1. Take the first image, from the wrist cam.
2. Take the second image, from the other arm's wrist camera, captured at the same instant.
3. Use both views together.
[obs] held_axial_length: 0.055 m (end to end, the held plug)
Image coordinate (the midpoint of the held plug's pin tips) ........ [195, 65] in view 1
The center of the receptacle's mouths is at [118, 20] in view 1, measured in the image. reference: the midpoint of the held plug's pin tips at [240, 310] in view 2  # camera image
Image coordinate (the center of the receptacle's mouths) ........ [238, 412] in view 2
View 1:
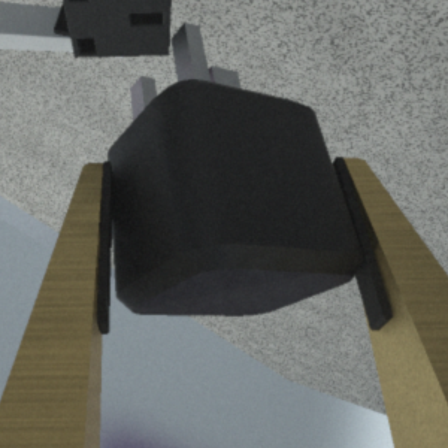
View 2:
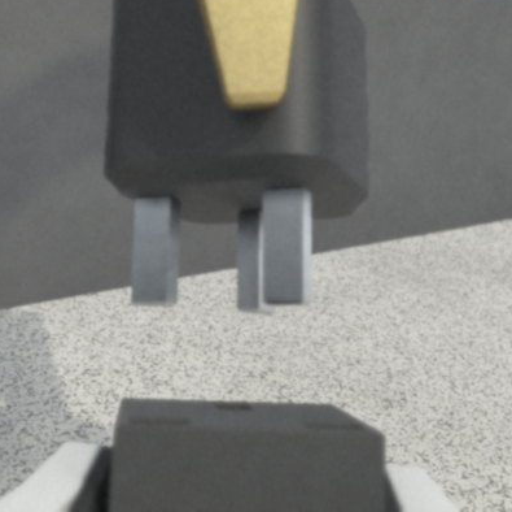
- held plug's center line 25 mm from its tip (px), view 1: [212, 155]
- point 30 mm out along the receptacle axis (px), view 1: [117, 119]
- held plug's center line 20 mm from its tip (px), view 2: [242, 190]
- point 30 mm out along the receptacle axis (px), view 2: [244, 196]
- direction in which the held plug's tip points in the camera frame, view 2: [-0.02, 0.98, -0.22]
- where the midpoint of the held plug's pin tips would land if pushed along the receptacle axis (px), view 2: [237, 396]
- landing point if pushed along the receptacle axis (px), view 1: [191, 23]
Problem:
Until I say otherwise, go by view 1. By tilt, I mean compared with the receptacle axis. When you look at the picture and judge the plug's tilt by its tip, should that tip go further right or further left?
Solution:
The tip should go further right.
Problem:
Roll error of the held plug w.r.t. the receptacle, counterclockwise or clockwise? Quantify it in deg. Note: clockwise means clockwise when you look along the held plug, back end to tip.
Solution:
27.7° clockwise
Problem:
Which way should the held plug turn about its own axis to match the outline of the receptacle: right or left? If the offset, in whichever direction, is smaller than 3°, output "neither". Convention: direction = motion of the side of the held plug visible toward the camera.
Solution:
left
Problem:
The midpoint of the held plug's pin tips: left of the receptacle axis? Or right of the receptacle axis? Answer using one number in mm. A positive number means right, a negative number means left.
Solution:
+19.3
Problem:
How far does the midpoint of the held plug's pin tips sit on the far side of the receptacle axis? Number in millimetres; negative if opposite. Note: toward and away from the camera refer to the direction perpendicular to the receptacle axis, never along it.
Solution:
+2.7
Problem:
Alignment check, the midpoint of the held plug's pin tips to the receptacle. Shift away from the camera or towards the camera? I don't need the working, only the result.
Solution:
towards
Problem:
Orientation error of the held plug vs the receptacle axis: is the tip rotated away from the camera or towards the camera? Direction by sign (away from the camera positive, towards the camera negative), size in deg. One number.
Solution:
+0.2
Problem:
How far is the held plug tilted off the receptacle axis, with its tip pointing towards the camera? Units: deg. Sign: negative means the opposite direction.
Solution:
-0.2
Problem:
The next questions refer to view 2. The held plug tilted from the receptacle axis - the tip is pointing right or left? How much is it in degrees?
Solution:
0.9° right
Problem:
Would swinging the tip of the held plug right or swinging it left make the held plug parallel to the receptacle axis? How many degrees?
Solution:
0.9° left
